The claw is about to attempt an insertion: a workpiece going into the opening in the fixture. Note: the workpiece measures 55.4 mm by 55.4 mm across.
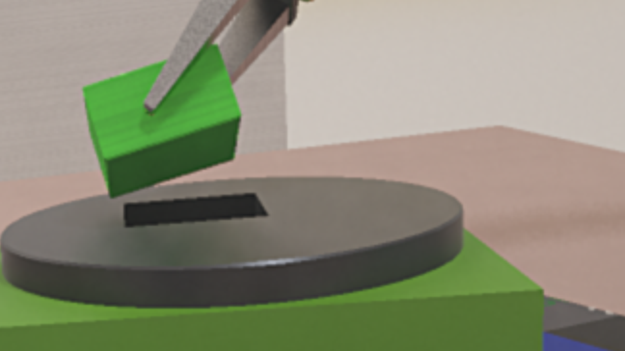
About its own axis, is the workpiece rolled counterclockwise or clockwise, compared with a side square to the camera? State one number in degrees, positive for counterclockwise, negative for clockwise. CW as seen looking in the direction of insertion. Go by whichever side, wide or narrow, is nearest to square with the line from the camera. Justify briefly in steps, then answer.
Across its bottom, its midline runs from x=109, y=180 to x=236, y=140
Square to the camera, that would run from x=110, y=182 to x=236, y=138
So it's rolled about 6° counterclockwise
So: 6

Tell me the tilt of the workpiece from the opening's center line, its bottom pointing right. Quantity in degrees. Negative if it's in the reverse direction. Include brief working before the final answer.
Bottom at x=172, y=160
30 mm back along its center line: x=151, y=94
If it were straight, that would be at x=168, y=86
The difference has a component of 18.4 px left
At about 2.48 px/mm, that's 18.4 / 2.48 = 7.4 mm
Its rear end leans asin(7.4 / 30) = 14° that way, so its bottom points right
So: 14

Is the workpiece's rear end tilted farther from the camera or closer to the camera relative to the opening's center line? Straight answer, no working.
farther

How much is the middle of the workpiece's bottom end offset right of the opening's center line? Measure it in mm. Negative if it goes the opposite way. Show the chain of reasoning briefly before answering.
Bottom at x=172, y=160, opening at x=192, y=209
Gap along the axis ≈ 22.0 mm
Pushed straight in, it lands at x=175, y=213
Its miss has a component of 16.7 px left
Scale that way ≈ 2.44 px/mm
Offset = 16.7 / 2.44 = 6.8 mm
So: -6.8

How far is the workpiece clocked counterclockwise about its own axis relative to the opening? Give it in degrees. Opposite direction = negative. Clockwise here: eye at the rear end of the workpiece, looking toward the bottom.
3

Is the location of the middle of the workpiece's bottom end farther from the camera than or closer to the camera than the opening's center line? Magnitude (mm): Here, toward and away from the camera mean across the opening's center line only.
Can't tell exactly from this view: probably between 18.0 mm closer and 1.0 mm farther. A closer look or another angle would help.

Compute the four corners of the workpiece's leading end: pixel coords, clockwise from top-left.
x=106, y=160, x=240, y=117, x=233, y=160, x=112, y=198

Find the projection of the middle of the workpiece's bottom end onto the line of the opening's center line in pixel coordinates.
x=189, y=156
